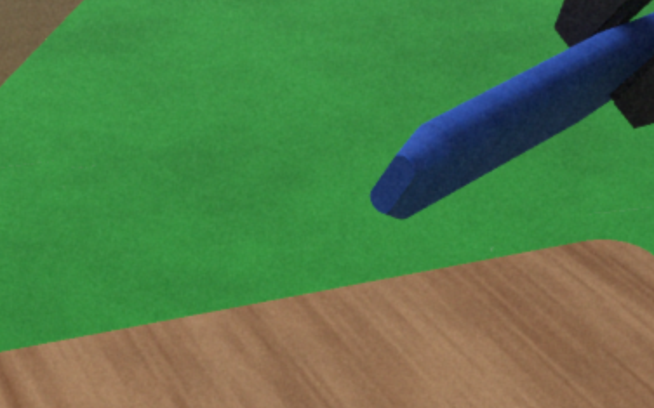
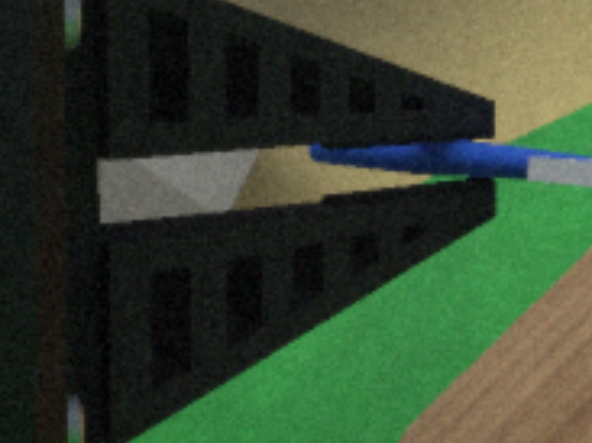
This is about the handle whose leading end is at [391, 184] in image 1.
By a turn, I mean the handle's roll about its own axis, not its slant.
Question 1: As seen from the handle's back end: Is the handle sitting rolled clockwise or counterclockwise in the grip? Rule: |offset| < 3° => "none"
clockwise
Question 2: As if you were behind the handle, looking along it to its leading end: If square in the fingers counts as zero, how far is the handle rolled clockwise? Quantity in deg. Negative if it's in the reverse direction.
+8
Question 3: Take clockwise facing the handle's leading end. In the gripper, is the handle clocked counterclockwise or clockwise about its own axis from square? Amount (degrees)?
8° counterclockwise
